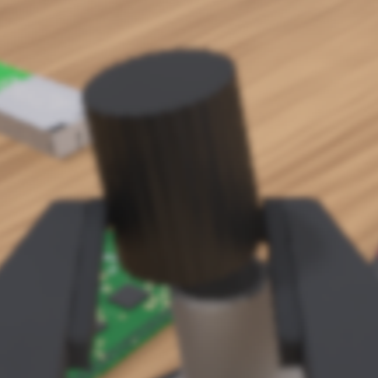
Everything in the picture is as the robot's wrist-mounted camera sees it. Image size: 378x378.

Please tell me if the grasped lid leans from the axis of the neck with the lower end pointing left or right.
right
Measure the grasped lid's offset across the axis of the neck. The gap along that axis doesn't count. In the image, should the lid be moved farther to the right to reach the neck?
Yes
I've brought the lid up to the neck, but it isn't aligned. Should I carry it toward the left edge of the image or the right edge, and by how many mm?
The right edge, 2.8 mm
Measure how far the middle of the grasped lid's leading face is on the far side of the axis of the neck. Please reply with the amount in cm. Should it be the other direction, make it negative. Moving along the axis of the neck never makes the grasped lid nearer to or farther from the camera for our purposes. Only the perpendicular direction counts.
+0.16
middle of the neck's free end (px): [219, 276]
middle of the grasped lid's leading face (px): [191, 243]
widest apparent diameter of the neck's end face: 104 px
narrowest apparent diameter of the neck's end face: 57 px
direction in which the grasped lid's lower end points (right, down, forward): [0.17, 0.93, 0.32]
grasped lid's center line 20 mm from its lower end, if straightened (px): [168, 99]
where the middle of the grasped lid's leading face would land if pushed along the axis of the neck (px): [196, 273]
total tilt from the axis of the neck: 2°
